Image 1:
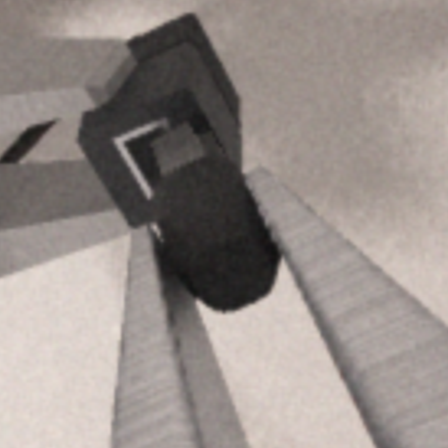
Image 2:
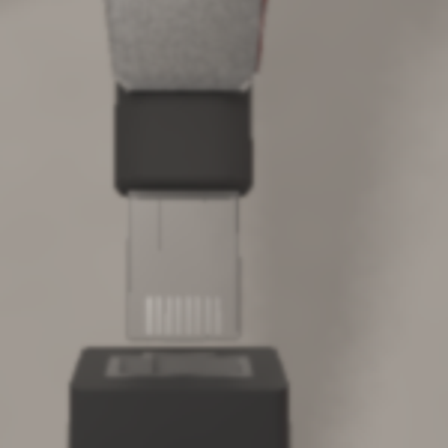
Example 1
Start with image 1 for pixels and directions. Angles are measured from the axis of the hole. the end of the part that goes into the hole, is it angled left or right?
left
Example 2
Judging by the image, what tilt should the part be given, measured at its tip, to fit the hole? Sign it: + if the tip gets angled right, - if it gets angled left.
11°
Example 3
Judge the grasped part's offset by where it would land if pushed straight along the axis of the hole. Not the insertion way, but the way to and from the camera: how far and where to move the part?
2 mm farther from the camera
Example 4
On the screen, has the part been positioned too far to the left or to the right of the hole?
It has been positioned too far to the right.
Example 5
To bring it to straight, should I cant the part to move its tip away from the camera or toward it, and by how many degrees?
Tip toward the camera, 6°
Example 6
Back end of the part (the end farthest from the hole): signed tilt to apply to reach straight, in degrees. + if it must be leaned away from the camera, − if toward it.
6°
